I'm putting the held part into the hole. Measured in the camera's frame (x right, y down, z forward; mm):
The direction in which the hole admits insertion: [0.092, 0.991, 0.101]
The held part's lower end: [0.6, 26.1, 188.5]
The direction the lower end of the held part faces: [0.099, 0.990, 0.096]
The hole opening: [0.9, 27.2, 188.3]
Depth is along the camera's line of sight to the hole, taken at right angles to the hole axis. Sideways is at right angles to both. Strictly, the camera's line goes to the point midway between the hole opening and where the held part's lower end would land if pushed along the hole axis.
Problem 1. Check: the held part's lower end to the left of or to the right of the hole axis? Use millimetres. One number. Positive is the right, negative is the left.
0
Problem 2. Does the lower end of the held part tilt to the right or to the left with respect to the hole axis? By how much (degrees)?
right, 0.4°
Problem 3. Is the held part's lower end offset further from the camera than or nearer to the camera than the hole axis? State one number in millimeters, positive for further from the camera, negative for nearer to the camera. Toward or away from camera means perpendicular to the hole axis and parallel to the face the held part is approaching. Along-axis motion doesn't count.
0
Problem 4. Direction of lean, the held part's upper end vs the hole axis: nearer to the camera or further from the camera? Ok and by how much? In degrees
further, 0.3°
